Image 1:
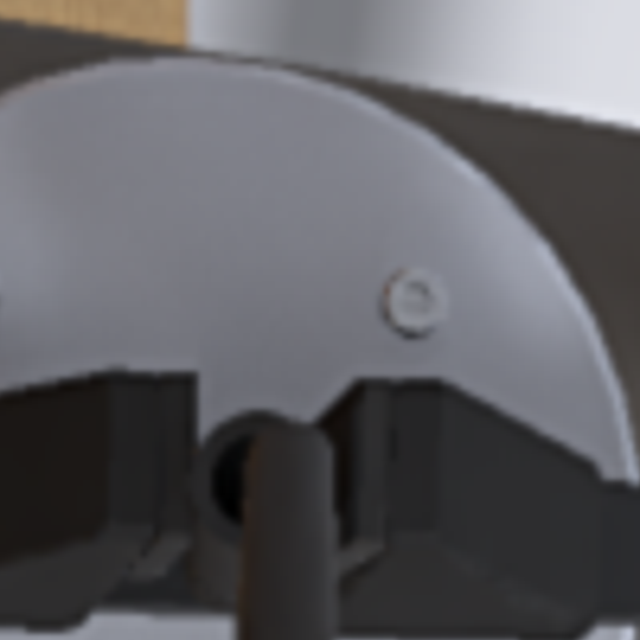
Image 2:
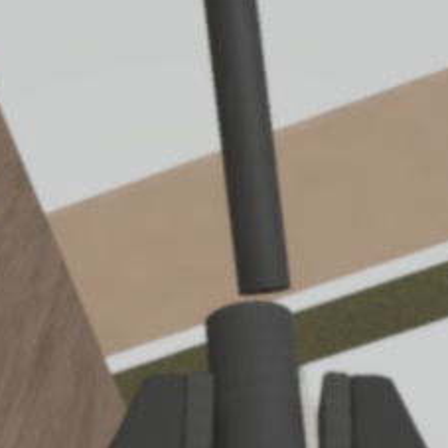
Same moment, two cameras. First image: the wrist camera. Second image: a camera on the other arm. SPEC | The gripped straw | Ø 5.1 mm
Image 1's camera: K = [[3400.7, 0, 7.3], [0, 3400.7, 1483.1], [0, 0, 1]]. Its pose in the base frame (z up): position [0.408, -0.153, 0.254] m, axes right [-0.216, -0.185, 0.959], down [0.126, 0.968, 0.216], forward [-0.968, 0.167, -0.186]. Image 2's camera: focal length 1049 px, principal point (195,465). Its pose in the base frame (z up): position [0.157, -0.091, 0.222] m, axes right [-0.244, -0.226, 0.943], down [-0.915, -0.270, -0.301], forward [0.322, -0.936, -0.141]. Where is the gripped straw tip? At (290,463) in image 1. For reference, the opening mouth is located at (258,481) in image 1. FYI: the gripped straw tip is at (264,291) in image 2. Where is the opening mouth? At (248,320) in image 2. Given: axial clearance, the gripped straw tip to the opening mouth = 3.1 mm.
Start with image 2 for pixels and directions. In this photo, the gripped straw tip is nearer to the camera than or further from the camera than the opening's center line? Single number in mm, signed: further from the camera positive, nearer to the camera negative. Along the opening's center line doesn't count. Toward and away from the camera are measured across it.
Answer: 0.7

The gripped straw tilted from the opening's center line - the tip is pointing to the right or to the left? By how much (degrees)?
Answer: Right, 1.2°

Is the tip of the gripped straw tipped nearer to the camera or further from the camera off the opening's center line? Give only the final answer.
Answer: Further

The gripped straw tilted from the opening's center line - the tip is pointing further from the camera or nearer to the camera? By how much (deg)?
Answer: Further, 19.7°
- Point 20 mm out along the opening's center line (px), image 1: (269,433)
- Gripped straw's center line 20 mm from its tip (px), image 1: (288,545)
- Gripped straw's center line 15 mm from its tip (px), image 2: (245,132)
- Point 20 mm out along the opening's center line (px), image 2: (230,135)
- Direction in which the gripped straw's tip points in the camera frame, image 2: [0.12, 0.99, 0.04]
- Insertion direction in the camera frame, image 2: [0.07, 0.95, -0.29]
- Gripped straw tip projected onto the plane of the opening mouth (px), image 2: (267,321)
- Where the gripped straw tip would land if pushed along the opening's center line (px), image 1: (288,470)
